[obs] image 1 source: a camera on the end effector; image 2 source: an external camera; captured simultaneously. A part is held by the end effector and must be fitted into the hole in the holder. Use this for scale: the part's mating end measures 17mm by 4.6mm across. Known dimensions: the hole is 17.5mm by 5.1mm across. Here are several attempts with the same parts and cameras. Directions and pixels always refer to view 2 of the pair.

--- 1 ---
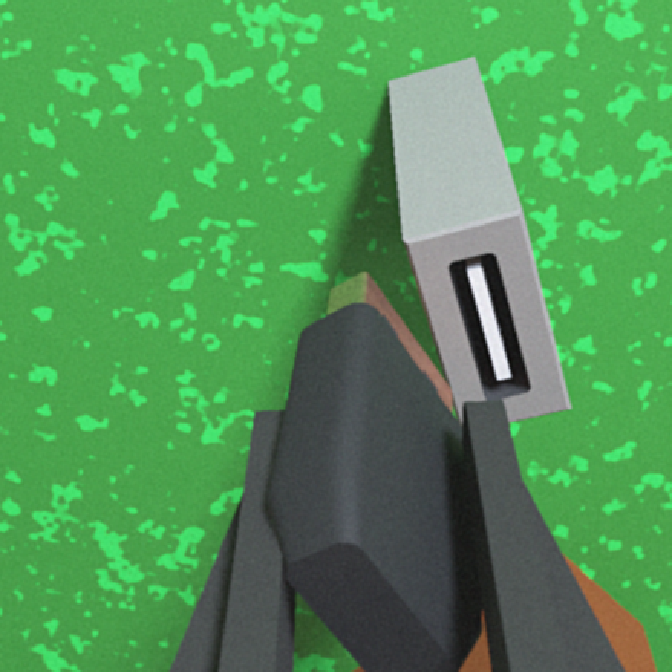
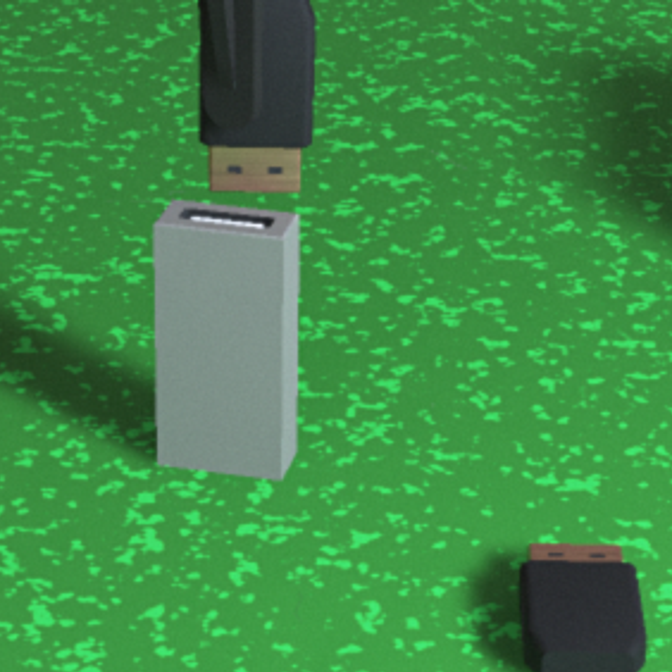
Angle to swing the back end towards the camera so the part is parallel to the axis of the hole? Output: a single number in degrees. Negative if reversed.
+4
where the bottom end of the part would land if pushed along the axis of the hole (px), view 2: [254, 199]
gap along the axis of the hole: 2.2 mm

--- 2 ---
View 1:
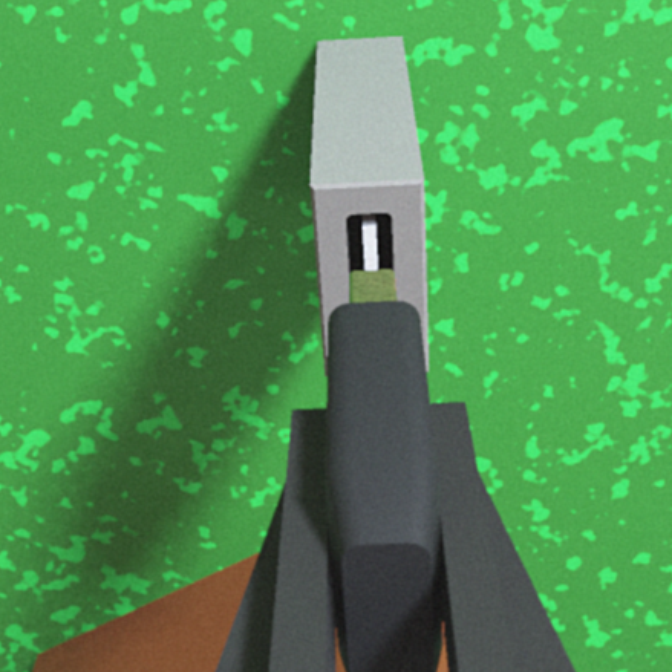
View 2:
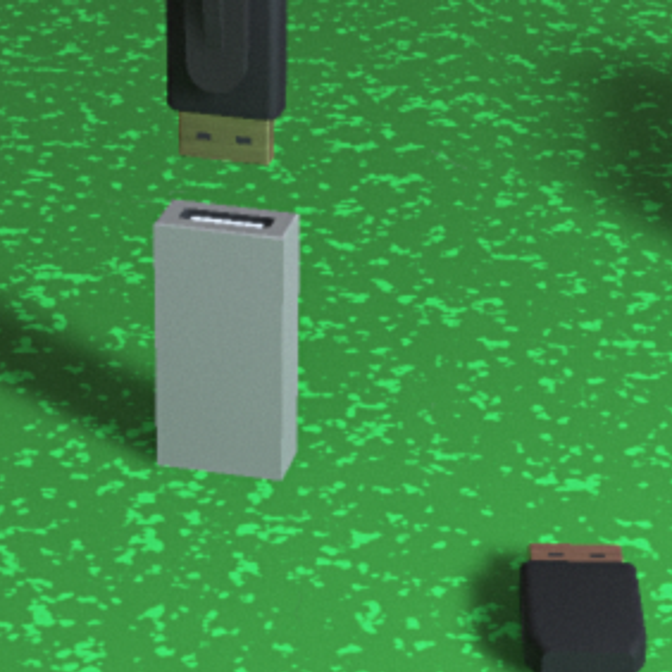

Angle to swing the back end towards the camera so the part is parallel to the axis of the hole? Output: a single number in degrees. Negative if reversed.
0
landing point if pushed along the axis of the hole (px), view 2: [227, 218]
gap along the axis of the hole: 12.2 mm

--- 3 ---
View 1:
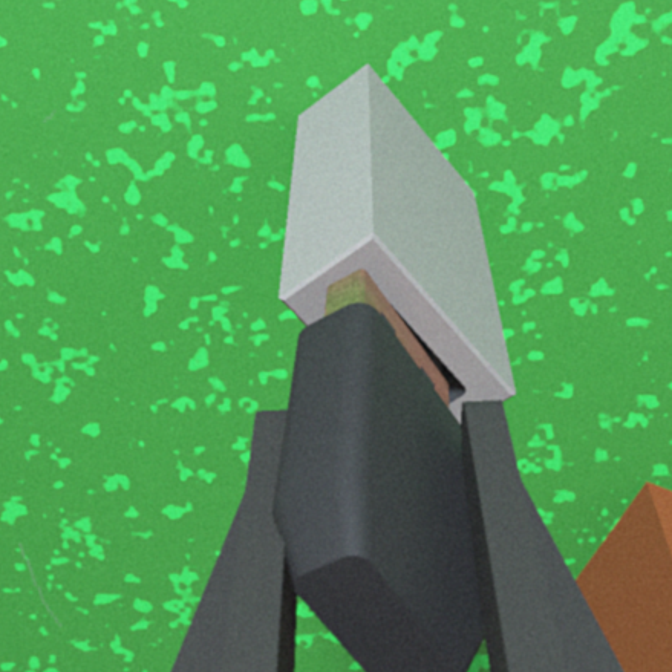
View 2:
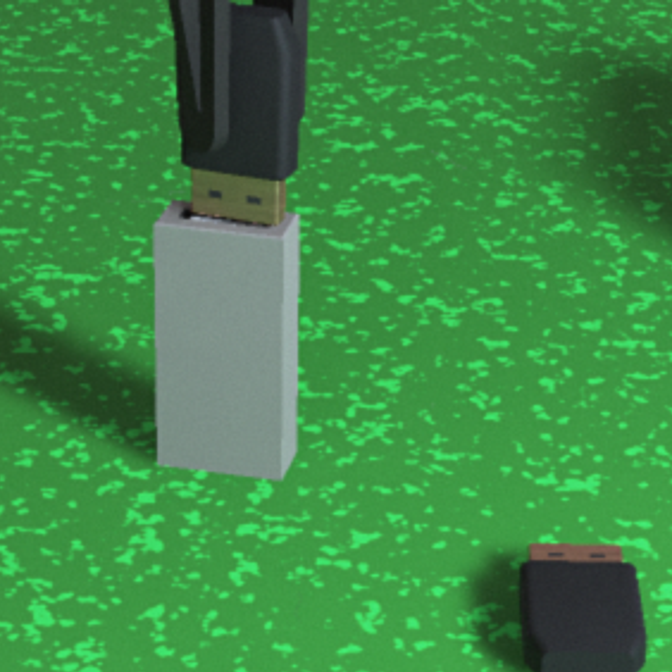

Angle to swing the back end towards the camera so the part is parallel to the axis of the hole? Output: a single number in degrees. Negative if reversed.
+3
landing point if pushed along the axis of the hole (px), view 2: [238, 219]
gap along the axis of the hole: 0.8 mm
